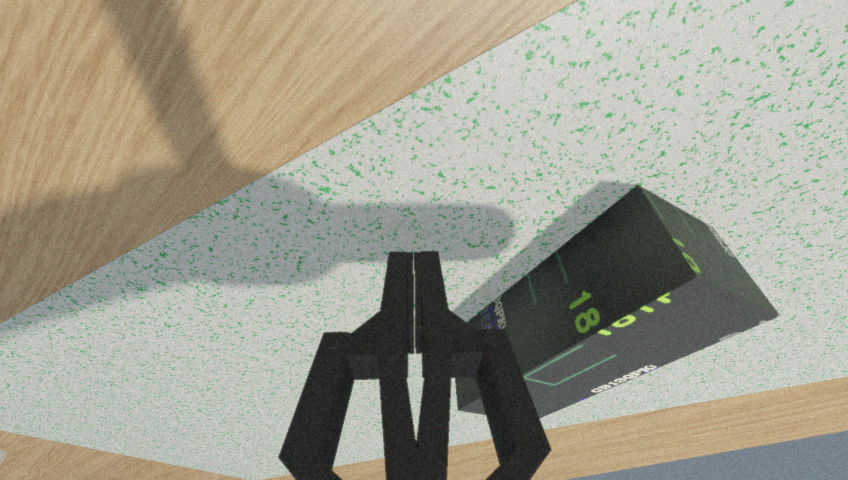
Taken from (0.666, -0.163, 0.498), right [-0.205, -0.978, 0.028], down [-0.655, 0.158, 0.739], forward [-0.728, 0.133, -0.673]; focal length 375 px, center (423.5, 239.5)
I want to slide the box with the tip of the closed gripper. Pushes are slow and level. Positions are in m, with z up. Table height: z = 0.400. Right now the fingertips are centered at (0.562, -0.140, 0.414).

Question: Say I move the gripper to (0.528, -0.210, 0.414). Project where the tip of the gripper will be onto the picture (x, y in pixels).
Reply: (603, 292)

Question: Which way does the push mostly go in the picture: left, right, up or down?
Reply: right

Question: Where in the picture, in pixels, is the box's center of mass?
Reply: (572, 327)

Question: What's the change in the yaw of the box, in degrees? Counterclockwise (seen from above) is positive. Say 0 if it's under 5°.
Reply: -33

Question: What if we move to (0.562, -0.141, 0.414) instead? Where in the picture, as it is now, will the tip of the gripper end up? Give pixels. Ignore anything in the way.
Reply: (416, 267)

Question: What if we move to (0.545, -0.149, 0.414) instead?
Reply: (446, 290)

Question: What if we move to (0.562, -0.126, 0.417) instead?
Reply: (375, 278)
